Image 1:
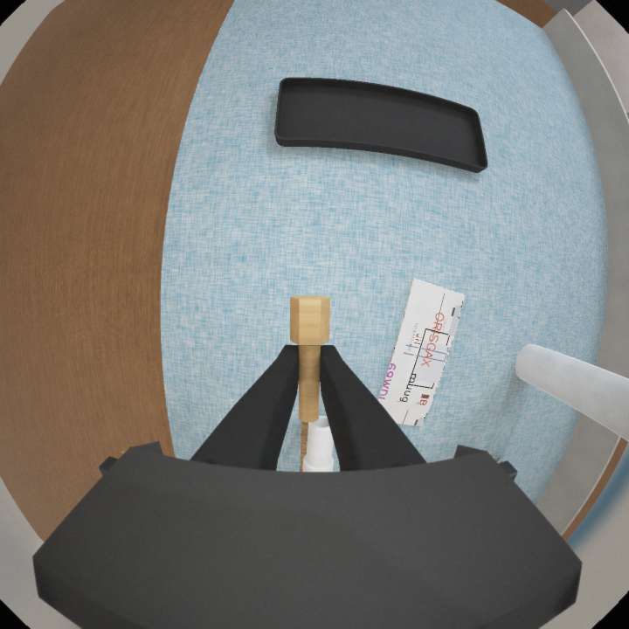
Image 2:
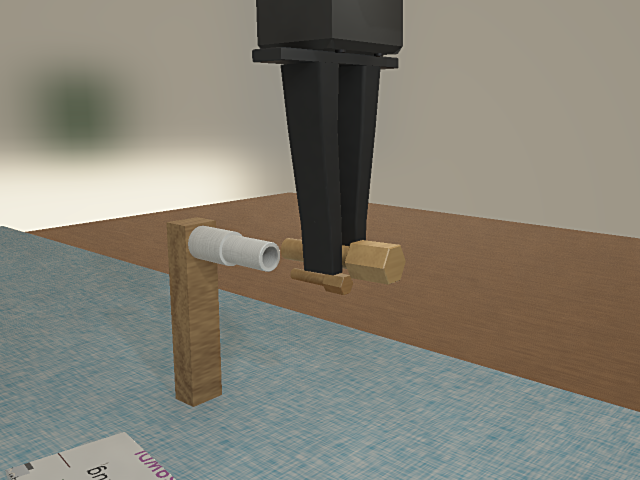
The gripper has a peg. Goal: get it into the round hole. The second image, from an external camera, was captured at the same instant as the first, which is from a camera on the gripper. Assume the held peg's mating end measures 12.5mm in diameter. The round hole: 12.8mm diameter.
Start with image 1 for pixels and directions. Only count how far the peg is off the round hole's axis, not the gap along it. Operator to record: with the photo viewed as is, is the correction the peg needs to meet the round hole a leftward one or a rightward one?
Rightward
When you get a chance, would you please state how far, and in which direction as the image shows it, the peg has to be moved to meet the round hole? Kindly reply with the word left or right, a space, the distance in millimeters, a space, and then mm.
right 8.7 mm
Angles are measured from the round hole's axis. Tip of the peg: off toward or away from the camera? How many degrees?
Away, 1.6°
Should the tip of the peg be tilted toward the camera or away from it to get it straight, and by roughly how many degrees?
Toward the camera, 1.6°
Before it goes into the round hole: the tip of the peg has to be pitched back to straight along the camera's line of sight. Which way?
Toward the lens
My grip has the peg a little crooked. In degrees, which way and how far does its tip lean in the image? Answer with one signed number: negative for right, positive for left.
-2.5°
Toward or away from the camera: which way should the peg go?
Away from the camera
